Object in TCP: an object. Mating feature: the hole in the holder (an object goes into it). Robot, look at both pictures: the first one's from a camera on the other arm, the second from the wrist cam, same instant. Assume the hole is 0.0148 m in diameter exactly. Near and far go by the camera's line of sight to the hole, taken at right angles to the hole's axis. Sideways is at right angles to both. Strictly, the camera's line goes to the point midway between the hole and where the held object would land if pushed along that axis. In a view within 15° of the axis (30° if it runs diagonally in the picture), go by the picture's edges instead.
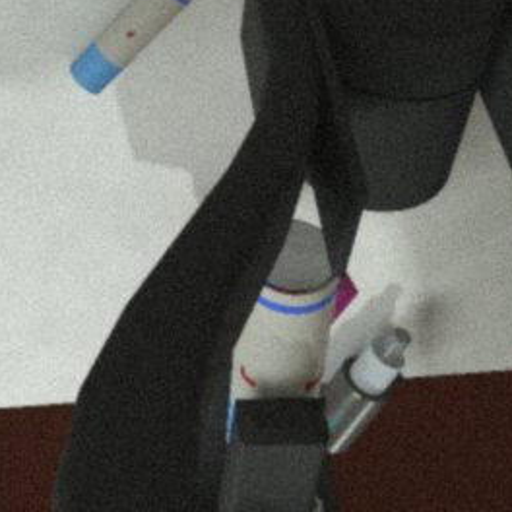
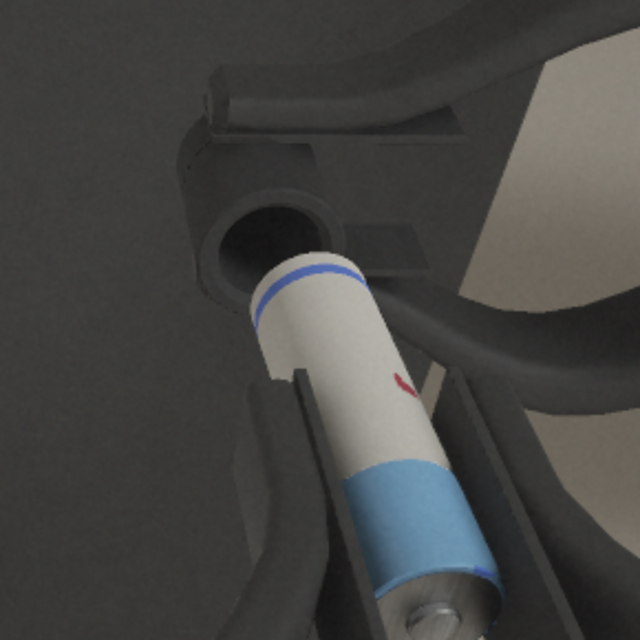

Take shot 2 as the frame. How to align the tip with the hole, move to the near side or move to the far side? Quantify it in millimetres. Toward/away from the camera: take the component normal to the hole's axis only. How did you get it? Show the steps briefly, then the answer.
Shot 2: tip at (307, 299), hole at (271, 256)
Shot 1: tip at (291, 253), hole at (366, 151)
Let g be the gap along the axis, d the offset away from shot 2's camera, and s the offset to the right in shot 2
s ≈ 2.8 mm
In shot 2 it looks 6.4 mm out along the axis: 0.56 g + 0.83 d - 0.01 s = 6.4
In shot 1 it looks 17.1 mm out along the axis: 0.71 g + 0.71 s = 17.1
Solving: g = 21.3 mm, d = -6.6 mm
So: far side, 6.6 mm

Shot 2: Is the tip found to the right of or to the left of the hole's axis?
right

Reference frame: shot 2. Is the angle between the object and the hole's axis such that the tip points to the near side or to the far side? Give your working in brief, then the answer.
If it were straight, the object would be seen about 37° from end-on
It's seen about 39° from end-on
Its rear end leans 39 - 37 = 2° to the far side, so its tip points to the near side
So: near side
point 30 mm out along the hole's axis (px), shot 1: (333, 288)
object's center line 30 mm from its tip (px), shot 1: (276, 375)
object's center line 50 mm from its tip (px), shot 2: (431, 617)
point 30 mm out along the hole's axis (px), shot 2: (310, 388)
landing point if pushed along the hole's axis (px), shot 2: (278, 211)
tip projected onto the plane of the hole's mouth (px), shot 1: (311, 152)

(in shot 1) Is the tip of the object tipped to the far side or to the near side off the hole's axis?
far side

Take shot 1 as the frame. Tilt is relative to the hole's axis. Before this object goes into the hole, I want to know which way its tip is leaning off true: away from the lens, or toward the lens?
Away from the lens
